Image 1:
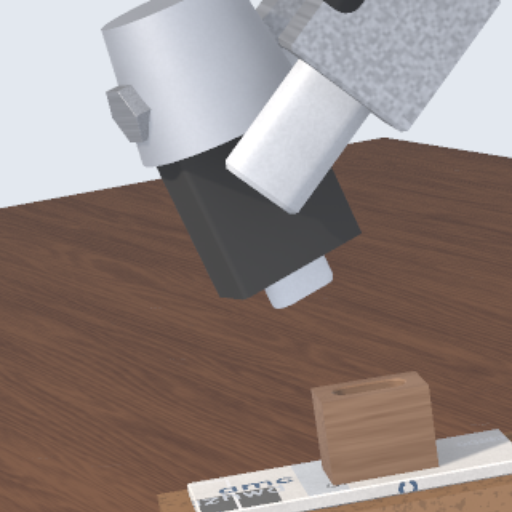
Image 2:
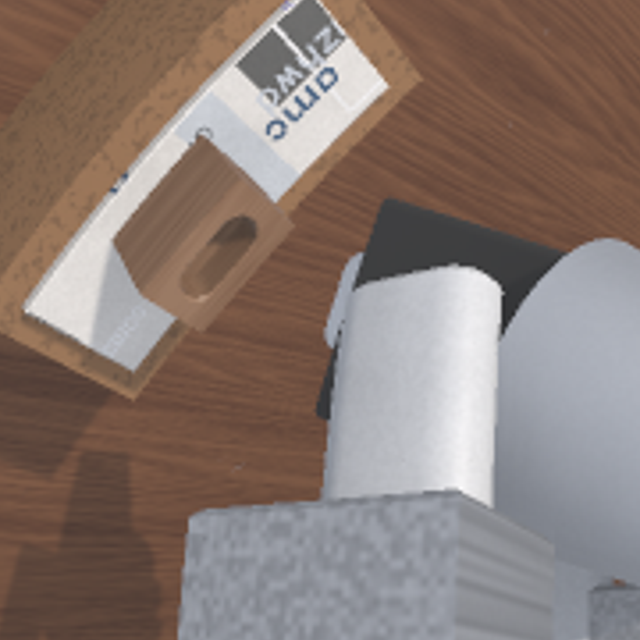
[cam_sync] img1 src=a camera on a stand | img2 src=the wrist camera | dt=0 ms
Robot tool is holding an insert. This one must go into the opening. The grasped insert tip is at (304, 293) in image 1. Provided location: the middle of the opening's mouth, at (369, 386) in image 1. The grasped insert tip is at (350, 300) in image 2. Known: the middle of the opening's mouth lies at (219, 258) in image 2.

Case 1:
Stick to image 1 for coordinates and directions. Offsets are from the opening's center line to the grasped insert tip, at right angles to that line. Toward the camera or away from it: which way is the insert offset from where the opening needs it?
Away
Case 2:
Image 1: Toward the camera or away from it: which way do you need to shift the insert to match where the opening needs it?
Toward
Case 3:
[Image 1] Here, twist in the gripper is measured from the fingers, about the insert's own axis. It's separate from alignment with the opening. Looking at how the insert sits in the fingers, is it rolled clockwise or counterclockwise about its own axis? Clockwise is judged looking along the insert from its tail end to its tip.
Counterclockwise
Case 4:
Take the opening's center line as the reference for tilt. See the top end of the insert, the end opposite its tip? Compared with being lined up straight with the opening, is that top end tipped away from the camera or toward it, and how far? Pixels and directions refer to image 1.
Toward the camera, 3 degrees.
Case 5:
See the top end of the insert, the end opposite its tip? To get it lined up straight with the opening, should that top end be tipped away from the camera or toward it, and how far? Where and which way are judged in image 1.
Away from the camera, 3 degrees.
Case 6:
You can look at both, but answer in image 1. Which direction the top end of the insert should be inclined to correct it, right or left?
It should be inclined to the right.
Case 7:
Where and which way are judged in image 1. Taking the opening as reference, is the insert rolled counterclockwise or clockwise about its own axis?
Counterclockwise
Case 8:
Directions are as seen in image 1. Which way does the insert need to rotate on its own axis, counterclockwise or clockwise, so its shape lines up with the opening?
Clockwise
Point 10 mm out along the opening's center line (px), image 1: (363, 346)
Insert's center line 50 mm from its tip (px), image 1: (213, 100)
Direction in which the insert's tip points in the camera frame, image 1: [0.37, 0.86, 0.35]
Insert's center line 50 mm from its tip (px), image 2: (611, 413)
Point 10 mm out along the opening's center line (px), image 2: (240, 287)
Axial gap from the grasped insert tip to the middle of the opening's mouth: 23.1 mm
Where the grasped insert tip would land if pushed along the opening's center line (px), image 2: (290, 234)
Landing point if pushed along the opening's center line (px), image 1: (317, 386)
